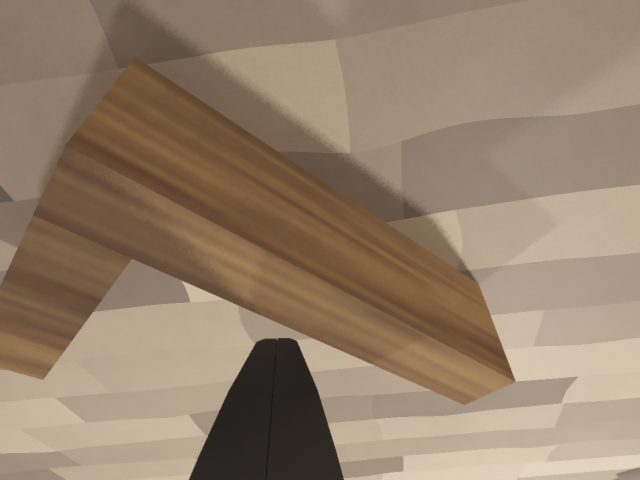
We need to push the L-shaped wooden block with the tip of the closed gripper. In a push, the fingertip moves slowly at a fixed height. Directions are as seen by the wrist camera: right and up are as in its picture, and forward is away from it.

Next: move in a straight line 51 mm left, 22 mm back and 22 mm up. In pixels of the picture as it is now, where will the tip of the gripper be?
(16, 263)

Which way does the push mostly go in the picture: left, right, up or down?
left

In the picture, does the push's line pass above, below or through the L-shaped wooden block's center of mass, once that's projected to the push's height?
Below it

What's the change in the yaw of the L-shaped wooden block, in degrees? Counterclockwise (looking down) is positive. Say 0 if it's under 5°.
-12
